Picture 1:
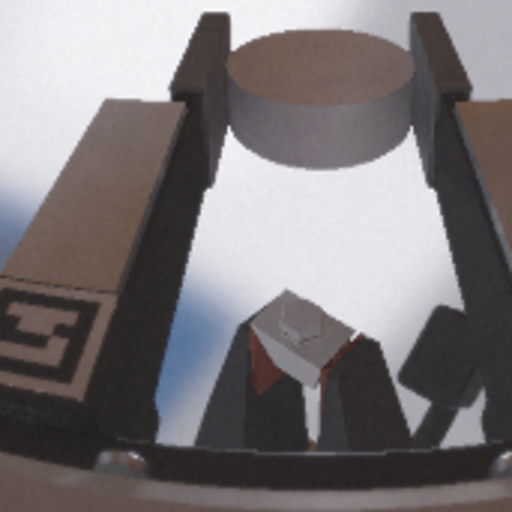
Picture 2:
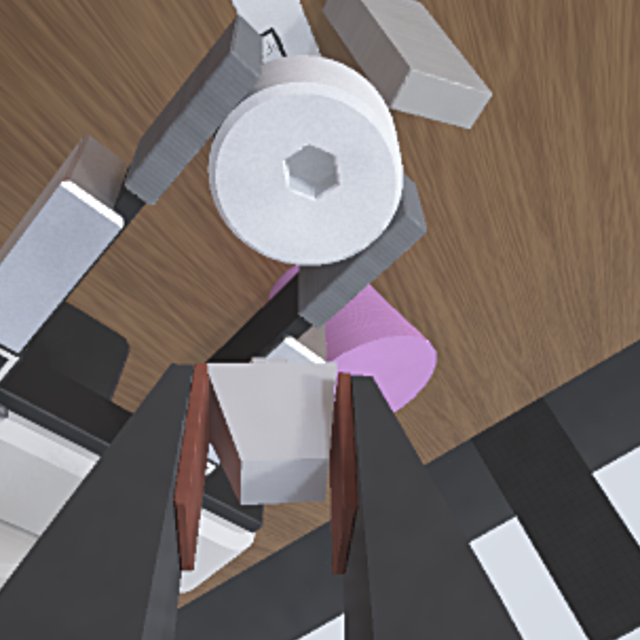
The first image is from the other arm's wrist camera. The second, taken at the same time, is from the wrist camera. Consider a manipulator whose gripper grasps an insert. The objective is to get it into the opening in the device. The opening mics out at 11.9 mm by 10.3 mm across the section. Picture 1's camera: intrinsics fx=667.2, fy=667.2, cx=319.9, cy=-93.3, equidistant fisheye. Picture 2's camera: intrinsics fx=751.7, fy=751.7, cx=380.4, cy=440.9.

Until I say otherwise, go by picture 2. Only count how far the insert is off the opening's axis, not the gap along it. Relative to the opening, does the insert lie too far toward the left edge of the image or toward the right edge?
It lies too far toward the left edge.
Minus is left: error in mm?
-7.6 mm
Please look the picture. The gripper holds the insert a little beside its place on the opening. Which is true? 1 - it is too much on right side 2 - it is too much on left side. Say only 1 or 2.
2
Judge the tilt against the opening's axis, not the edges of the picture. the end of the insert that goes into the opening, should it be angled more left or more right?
right
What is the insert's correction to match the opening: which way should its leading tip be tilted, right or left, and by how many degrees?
Right, 6.9 degrees
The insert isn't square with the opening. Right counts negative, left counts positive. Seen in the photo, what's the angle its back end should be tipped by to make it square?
6.9°
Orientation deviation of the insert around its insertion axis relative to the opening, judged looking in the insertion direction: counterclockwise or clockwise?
counterclockwise
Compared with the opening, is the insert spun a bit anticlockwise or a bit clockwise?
anticlockwise
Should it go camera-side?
Yes.
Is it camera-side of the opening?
No.
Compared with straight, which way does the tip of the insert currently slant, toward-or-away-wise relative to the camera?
Away from the camera
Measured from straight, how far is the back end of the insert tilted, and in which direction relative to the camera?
9.2°, toward the camera
